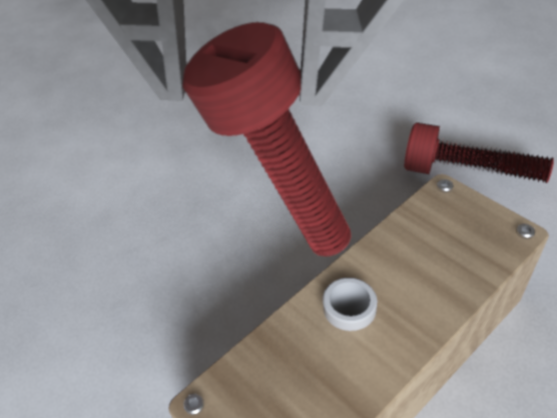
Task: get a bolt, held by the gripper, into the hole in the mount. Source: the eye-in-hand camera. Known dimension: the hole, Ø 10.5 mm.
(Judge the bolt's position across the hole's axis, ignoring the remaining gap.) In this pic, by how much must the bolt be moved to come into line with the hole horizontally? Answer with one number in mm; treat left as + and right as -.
-4.8 mm

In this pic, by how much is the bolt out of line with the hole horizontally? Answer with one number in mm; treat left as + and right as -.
+4.8 mm

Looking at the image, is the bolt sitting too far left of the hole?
Yes

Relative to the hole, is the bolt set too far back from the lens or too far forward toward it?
Too far forward toward the lens, 1.6 mm.

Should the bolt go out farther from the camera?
Yes

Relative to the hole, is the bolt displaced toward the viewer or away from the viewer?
Toward the viewer

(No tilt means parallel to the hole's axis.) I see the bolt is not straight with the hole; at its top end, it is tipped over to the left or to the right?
It is tipped to the left.
